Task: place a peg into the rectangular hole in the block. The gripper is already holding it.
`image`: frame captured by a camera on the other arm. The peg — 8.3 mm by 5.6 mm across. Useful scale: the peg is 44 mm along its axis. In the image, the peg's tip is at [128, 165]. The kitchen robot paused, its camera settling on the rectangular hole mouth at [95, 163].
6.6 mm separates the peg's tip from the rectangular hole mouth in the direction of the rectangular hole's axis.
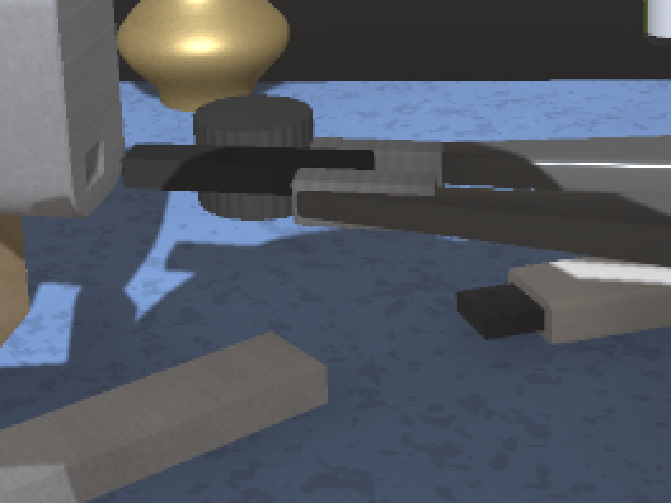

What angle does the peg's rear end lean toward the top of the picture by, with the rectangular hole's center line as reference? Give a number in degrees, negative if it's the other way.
0
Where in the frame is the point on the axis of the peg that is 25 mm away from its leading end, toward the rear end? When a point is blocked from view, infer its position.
[263, 170]
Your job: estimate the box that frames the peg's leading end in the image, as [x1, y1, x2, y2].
[120, 142, 137, 188]
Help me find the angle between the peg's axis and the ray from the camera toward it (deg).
72°
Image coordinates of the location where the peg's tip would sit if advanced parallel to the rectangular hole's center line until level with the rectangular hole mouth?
[95, 163]
